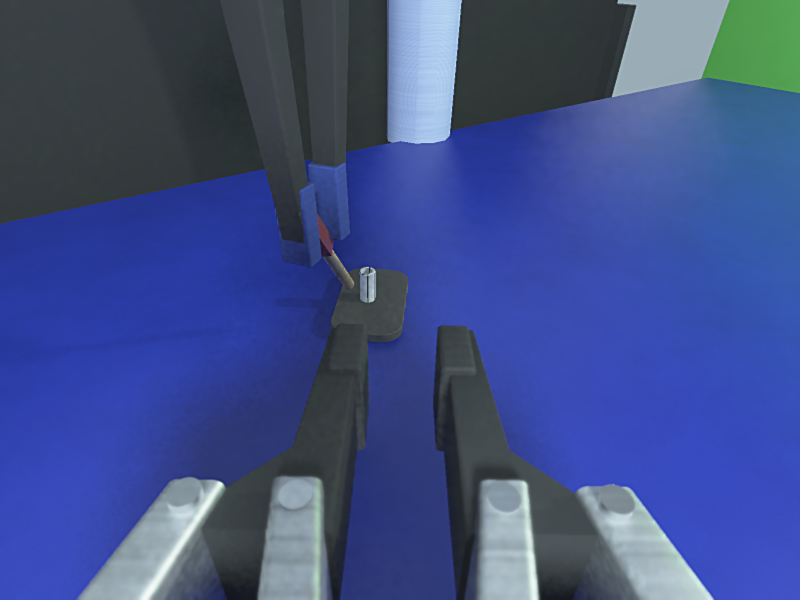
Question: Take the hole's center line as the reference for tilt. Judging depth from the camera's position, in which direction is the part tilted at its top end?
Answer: Toward the camera's position
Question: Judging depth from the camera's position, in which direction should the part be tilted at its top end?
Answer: Away from the camera's position
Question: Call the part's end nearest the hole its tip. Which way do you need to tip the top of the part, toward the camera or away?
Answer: away
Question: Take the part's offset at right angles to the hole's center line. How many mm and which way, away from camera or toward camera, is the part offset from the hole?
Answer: 25.7 mm toward the camera.
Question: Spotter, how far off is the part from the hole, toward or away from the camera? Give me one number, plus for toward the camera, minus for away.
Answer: +25.7 mm
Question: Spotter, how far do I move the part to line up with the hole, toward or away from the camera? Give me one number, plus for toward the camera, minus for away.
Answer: -25.7 mm
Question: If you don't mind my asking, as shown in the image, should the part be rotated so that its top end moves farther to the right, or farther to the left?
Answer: Its top end should move 14.8° farther to the right.
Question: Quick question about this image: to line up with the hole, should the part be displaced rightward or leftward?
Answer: It should be displaced rightward.
